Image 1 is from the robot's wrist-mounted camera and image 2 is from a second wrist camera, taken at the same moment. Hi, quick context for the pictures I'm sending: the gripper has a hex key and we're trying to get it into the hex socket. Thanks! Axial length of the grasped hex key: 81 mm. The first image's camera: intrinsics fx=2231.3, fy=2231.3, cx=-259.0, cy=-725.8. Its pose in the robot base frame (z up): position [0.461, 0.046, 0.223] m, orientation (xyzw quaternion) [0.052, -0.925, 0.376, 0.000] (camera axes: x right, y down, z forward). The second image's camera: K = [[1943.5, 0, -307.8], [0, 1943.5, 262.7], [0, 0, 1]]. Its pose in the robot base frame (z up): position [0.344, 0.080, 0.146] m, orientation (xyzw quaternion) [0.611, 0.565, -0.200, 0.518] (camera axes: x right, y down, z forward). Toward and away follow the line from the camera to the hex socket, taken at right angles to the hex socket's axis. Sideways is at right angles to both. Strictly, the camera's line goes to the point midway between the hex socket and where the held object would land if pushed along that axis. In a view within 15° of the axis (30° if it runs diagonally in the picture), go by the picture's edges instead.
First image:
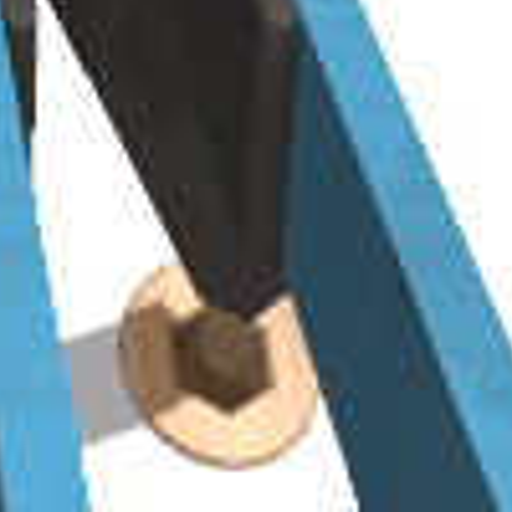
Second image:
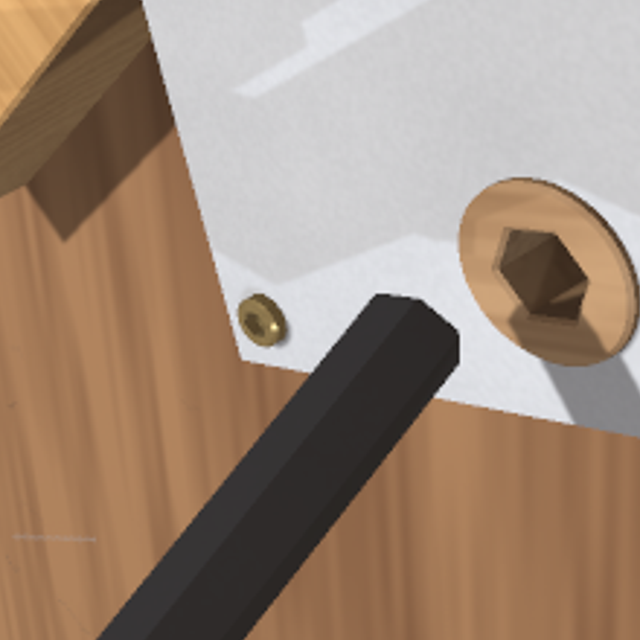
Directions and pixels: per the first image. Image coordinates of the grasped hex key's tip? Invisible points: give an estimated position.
[242, 269]

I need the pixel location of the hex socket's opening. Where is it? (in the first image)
[221, 356]

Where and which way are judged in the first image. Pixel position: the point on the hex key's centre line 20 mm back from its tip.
[198, 173]

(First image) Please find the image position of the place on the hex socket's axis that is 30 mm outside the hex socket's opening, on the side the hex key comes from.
[299, 214]

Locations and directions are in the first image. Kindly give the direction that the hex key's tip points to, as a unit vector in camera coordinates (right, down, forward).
[0.32, 0.66, 0.68]

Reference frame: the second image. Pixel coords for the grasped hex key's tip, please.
[420, 323]

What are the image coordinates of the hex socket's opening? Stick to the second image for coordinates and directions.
[539, 276]

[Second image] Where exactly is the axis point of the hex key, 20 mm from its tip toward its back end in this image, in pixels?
[277, 504]

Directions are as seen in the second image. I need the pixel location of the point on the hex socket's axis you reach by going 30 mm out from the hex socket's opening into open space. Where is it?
[279, 437]

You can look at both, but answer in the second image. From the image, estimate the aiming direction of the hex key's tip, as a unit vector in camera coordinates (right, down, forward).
[0.66, -0.70, 0.26]

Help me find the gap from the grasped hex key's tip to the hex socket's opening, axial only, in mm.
10.6

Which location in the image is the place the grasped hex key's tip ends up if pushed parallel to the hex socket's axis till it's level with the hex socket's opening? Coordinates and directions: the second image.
[507, 271]

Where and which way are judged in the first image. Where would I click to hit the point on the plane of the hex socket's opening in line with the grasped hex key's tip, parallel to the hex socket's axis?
[217, 316]

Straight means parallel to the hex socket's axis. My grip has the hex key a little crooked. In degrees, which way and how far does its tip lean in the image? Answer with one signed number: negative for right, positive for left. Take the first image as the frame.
-17°

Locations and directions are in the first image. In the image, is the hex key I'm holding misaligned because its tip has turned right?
Yes

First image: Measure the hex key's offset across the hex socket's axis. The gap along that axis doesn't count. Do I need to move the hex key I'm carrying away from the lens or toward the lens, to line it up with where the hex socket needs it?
I need to move it toward the lens.

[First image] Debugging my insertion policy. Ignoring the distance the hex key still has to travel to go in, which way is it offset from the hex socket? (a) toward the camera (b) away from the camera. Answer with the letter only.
b

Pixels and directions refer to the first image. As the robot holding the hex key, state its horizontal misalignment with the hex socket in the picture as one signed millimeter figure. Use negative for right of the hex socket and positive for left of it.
+1.7 mm

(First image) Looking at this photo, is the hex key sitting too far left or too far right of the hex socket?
It's sitting too far left.

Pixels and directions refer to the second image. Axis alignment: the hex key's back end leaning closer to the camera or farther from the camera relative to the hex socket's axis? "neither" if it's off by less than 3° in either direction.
Farther

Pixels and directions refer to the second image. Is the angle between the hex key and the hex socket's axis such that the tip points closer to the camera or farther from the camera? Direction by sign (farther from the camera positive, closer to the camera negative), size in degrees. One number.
-11
